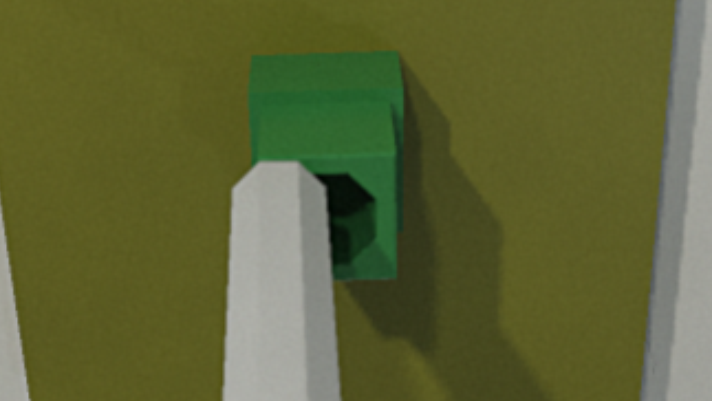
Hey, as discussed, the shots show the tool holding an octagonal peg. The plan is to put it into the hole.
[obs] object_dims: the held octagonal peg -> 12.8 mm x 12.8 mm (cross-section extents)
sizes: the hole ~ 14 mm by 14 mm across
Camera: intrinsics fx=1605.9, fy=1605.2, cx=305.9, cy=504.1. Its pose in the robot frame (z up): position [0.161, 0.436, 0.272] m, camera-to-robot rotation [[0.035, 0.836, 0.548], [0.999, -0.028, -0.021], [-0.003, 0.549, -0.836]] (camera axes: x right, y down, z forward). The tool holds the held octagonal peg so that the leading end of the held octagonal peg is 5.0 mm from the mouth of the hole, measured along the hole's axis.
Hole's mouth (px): (328, 220)
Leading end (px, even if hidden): (279, 203)
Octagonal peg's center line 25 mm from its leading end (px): (280, 285)
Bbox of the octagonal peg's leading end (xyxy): [237, 164, 320, 241]
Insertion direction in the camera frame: [0.00, -0.55, 0.84]
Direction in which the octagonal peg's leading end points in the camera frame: [-0.02, -0.57, 0.82]
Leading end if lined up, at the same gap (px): (328, 234)
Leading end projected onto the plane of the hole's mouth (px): (279, 189)
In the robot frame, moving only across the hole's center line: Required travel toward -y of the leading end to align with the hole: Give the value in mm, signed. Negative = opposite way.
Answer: -6.8
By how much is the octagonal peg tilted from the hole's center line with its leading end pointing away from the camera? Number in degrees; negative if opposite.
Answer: -2
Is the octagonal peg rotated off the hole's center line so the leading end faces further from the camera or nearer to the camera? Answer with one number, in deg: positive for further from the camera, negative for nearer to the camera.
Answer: -2
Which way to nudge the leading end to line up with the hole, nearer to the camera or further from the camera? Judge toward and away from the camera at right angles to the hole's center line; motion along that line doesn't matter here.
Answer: Further
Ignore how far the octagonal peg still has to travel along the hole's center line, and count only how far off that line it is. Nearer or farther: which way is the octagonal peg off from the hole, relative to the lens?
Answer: Nearer
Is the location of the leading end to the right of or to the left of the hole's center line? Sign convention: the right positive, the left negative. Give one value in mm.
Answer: -7.1
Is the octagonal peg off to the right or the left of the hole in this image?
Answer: The left
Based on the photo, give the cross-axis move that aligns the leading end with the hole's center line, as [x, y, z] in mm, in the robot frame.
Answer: [4.9, 6.8, 0.0]
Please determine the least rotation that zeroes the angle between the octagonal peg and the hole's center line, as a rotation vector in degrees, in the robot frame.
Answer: [1, -2, 0]
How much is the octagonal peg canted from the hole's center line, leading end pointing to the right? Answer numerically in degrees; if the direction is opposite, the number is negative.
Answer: -1
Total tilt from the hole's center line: 2 degrees
